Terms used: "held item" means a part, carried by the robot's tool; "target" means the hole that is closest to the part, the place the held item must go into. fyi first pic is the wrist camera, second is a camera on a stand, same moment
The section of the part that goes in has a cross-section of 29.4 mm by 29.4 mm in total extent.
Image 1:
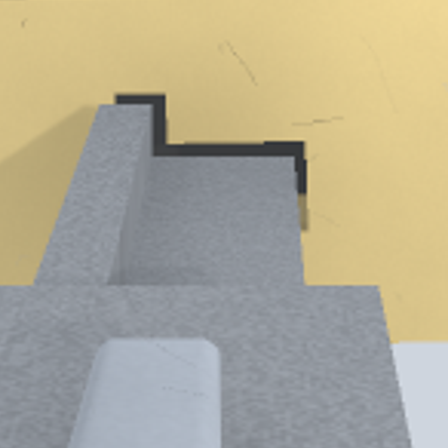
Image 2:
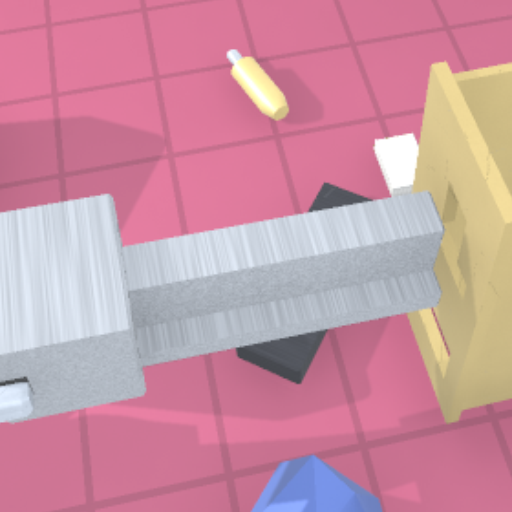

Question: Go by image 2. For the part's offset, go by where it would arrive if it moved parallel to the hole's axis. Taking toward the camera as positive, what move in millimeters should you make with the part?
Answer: 1.6 mm
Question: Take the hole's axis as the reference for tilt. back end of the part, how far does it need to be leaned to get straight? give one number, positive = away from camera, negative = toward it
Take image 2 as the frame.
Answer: +2°
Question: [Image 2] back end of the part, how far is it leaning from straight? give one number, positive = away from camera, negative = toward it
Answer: -2°
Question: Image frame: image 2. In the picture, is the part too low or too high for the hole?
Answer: It's too low in the picture.
